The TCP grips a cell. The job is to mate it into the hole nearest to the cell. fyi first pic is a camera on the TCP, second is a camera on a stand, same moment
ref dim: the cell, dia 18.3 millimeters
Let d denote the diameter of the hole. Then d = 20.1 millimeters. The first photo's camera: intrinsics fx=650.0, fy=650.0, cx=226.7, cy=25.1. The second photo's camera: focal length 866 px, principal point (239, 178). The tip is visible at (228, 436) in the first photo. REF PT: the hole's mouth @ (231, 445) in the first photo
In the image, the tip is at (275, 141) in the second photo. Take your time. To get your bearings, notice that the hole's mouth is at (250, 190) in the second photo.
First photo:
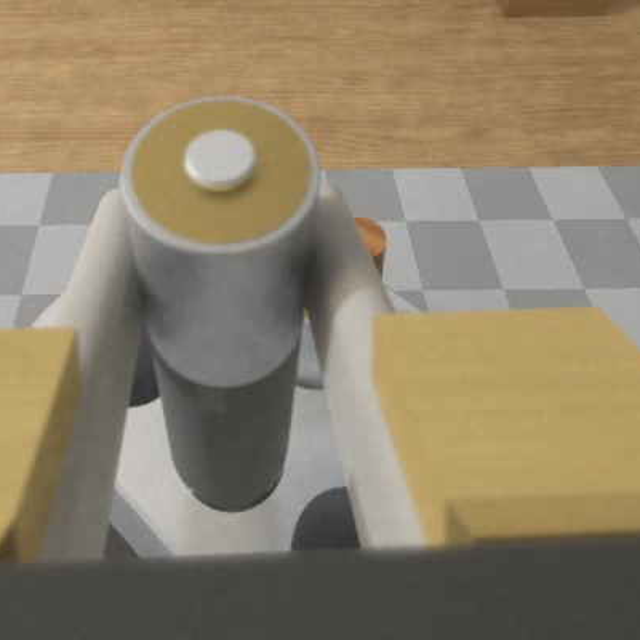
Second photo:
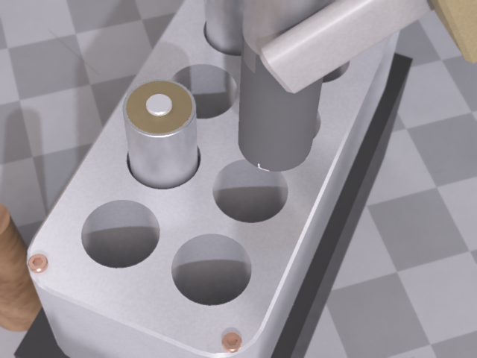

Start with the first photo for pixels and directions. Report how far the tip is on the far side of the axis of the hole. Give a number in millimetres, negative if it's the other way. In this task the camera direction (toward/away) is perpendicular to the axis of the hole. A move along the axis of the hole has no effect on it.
-5.5
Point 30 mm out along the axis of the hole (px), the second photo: (254, 122)
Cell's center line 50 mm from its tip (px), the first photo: (223, 255)
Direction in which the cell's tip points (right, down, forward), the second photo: [-0.02, 0.54, 0.84]
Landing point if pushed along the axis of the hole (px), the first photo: (230, 481)
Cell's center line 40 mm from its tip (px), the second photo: (286, 29)
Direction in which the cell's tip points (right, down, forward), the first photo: [0.01, 0.78, 0.63]
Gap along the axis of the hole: 20.3 mm
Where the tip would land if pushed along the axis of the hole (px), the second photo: (270, 186)
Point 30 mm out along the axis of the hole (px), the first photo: (230, 371)
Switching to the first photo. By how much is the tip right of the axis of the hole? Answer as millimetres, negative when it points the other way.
-0.4
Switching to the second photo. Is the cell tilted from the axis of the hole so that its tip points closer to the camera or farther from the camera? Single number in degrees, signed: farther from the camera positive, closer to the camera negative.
0
